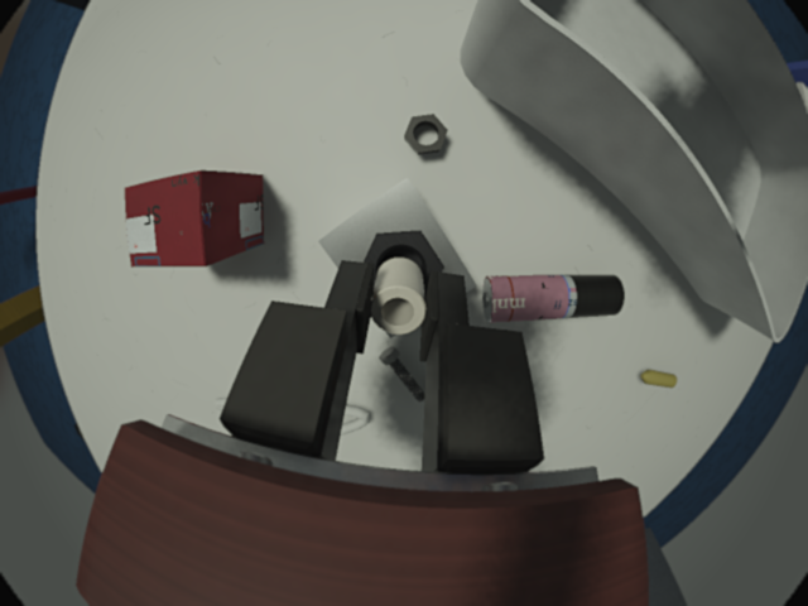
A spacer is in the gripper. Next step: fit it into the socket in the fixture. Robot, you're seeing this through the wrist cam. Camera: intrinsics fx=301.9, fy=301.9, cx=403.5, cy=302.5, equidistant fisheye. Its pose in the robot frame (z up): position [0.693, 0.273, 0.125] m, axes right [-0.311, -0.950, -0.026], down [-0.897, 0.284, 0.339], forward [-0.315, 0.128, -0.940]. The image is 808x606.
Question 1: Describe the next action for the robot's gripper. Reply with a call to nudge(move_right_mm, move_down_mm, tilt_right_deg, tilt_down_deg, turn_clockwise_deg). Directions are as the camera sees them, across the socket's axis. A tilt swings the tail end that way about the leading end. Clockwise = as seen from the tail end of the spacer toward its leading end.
nudge(0.1, -0.3, -1, -9, 0)

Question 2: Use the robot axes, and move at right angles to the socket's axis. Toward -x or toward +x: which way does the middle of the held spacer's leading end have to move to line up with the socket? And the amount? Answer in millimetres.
+x, 0.3 mm

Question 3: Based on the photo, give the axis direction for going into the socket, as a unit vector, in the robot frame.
[0.00, 0.00, -1.00]

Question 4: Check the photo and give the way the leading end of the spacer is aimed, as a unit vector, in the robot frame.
[0.15, -0.03, -0.99]
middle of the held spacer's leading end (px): (399, 279)
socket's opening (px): (401, 269)
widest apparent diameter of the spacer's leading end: 46 px
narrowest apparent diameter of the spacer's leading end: 41 px
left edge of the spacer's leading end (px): (376, 279)
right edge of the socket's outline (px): (422, 269)
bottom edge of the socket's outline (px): (401, 290)
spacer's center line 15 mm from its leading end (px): (398, 299)
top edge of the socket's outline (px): (401, 248)
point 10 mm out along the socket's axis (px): (400, 276)

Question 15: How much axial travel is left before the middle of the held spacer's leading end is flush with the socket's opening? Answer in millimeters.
Unclear from nearly end-on: roughly 3 to 16 mm. A side view would help.
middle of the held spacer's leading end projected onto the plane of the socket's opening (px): (400, 270)
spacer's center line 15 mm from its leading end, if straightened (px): (397, 292)
